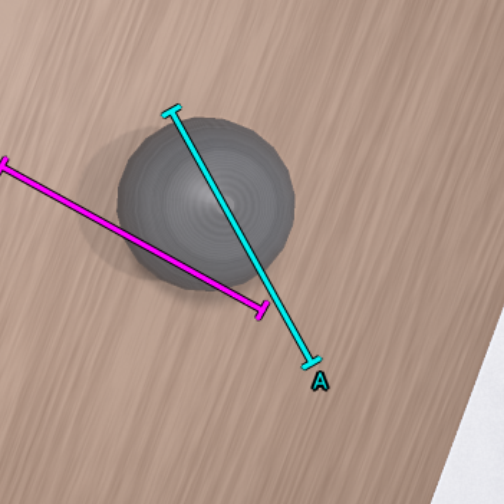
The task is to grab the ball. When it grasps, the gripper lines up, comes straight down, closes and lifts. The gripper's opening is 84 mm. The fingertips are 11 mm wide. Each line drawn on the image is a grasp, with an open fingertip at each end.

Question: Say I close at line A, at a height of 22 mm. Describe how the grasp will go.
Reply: It's held firmly, and lifts cleanly.
